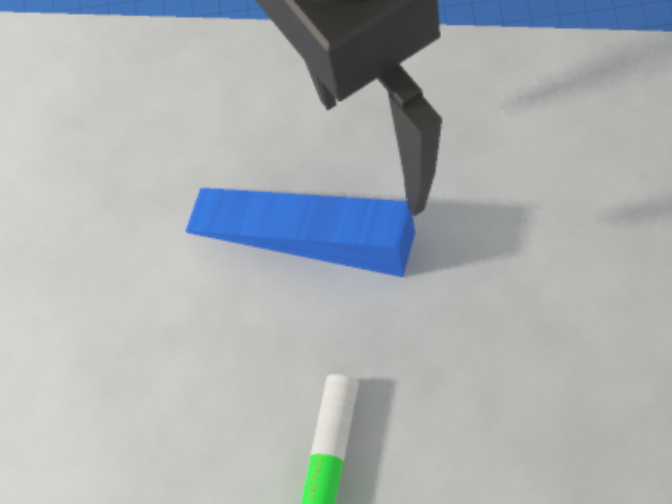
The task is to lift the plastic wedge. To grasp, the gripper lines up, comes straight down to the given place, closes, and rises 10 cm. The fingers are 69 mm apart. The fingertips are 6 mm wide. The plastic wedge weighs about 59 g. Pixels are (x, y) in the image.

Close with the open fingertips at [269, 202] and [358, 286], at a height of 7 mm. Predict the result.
A finger hits the plastic wedge on the way in.
